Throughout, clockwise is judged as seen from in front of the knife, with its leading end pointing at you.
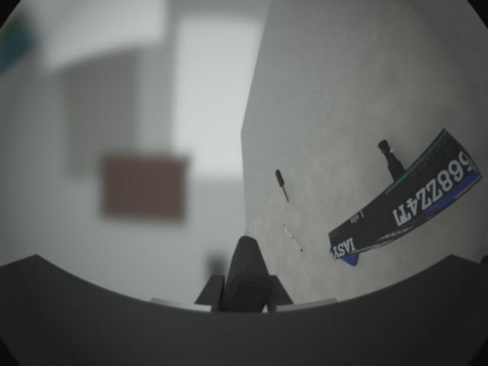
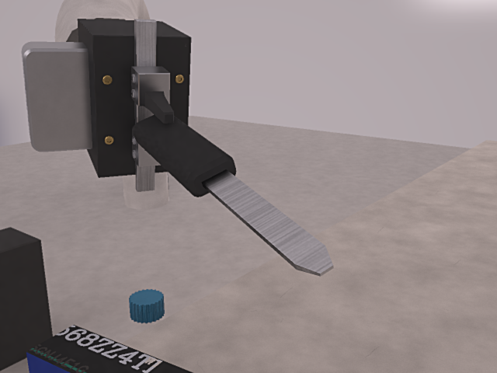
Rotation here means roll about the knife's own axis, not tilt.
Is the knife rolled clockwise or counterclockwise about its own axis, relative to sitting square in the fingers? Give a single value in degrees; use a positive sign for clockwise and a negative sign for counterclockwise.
-20
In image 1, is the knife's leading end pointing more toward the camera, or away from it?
away
